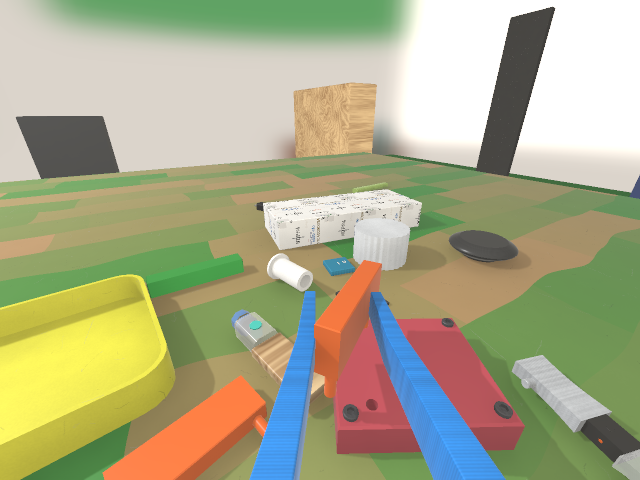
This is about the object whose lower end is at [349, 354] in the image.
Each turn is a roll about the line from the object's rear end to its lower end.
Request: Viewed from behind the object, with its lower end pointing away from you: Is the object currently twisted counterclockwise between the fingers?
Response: No
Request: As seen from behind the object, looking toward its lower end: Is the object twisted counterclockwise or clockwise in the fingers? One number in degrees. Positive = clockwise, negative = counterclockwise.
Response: 26
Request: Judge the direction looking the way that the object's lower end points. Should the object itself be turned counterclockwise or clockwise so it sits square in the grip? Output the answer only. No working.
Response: Counterclockwise
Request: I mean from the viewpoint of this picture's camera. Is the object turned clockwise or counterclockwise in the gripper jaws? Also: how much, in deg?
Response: Clockwise, 26°
